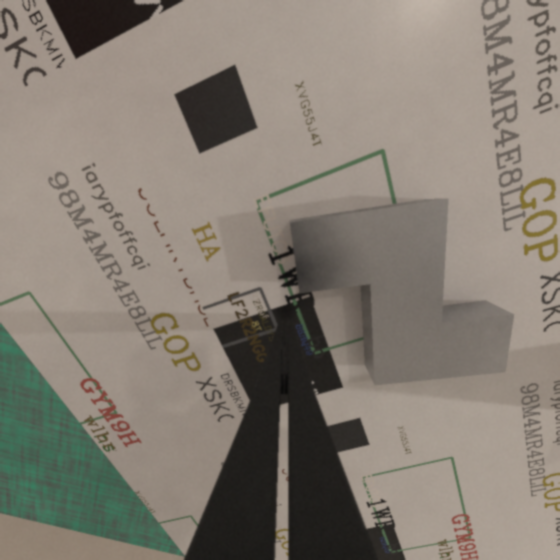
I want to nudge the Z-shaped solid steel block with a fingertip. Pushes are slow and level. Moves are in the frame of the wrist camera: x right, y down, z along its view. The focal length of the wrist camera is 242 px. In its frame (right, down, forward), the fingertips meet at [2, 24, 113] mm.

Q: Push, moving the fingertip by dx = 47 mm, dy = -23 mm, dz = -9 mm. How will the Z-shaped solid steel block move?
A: It slides, and turns clockwise by about 15° (seen from above).

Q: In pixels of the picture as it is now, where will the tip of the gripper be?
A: [395, 281]

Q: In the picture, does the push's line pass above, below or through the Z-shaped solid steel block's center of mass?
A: Above it
